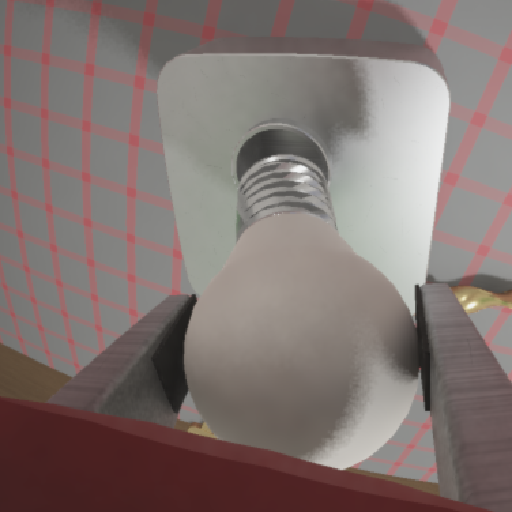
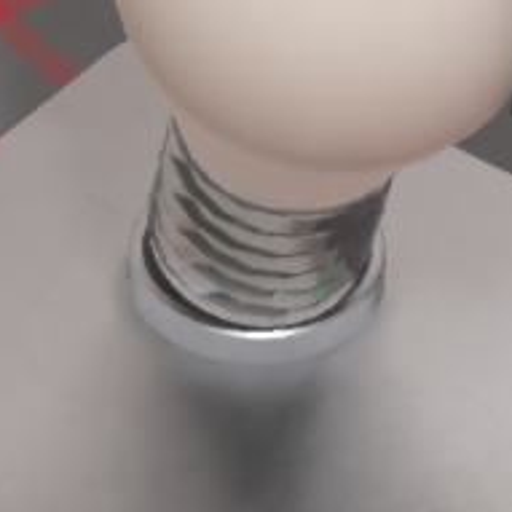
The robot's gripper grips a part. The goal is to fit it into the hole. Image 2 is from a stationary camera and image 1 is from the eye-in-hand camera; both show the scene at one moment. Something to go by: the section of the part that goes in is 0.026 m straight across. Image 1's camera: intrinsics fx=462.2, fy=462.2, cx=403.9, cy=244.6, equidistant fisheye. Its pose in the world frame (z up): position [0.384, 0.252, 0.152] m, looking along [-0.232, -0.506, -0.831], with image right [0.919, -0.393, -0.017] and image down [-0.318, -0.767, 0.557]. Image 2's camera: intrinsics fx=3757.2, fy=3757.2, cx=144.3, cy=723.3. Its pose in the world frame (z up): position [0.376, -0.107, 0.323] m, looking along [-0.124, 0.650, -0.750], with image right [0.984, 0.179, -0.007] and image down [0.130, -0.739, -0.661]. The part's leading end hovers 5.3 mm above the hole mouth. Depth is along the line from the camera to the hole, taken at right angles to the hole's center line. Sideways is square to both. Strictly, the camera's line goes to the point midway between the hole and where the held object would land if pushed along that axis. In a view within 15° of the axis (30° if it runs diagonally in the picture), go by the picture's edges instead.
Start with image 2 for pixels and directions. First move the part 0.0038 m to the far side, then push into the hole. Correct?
No. Tilt the part's rear end 8° left and 17° to the far side, pivoting on its leading end. Then make that move, and guide it straight in.
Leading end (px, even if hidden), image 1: (282, 191)
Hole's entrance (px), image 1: (279, 172)
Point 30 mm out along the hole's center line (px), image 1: (247, 228)
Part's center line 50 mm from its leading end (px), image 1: (299, 338)
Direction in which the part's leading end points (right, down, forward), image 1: [-0.25, -0.67, 0.69]
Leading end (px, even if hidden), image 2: (257, 234)
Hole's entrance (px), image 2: (257, 246)
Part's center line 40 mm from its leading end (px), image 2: (314, 31)
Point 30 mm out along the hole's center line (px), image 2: (261, 38)
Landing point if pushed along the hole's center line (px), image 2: (256, 268)
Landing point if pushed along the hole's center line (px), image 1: (287, 182)
